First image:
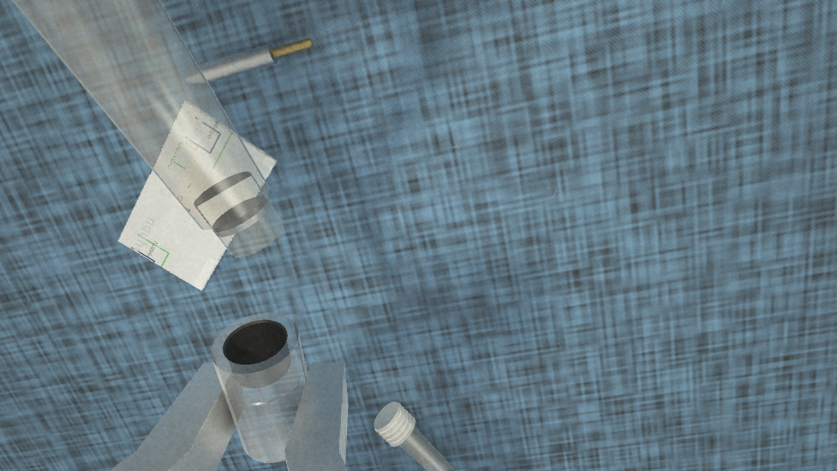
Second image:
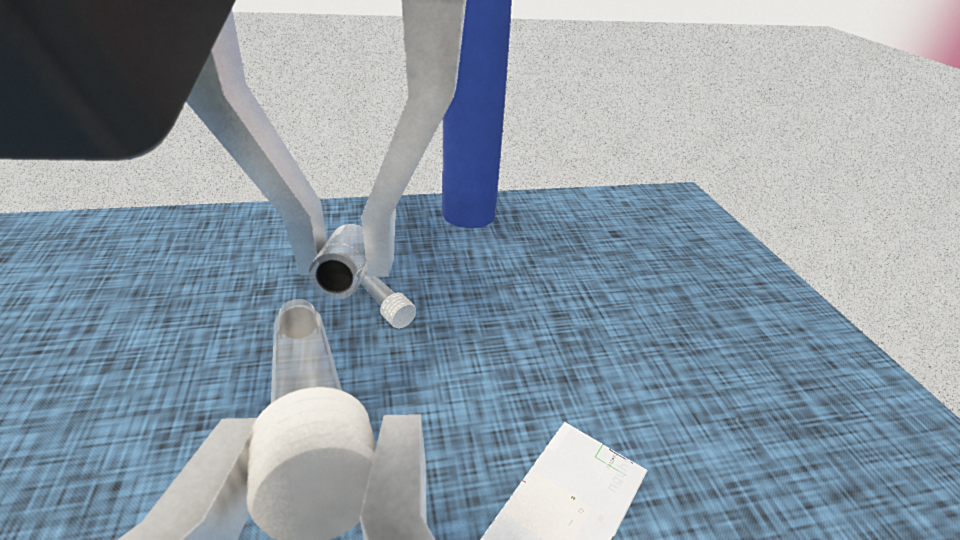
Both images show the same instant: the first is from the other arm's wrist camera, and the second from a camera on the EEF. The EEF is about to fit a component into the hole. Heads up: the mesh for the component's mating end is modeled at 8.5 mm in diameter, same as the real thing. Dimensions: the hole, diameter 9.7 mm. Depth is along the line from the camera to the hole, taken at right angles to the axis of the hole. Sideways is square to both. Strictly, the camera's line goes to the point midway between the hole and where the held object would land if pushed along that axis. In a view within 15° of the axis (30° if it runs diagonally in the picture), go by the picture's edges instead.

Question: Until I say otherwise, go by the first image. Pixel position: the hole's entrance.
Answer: (255, 340)
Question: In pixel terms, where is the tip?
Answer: (258, 239)
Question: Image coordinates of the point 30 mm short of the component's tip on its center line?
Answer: (113, 32)
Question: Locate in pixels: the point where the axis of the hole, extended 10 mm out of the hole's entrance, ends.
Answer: (242, 294)
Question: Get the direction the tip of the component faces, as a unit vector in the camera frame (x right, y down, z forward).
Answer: [0.37, 0.78, 0.51]
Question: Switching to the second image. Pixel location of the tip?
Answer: (297, 314)
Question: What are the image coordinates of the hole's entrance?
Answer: (334, 276)
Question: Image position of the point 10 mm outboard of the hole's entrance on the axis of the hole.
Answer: (324, 293)
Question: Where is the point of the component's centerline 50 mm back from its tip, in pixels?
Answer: (313, 453)
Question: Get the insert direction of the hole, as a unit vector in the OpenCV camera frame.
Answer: [0.00, -0.42, 0.91]
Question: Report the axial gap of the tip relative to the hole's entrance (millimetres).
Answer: 20 mm
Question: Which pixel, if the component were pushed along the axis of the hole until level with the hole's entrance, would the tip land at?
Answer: (319, 278)
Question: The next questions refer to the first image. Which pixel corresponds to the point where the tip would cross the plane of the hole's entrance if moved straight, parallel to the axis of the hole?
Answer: (281, 338)
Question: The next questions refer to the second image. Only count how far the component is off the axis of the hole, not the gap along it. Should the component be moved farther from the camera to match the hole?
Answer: No
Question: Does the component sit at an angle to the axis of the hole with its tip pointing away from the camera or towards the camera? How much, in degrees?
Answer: Away, 12.7 deg
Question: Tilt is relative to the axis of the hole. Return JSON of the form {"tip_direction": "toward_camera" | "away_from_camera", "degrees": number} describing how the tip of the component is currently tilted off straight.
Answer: {"tip_direction": "away_from_camera", "degrees": 12.7}
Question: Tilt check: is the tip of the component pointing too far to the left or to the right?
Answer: left
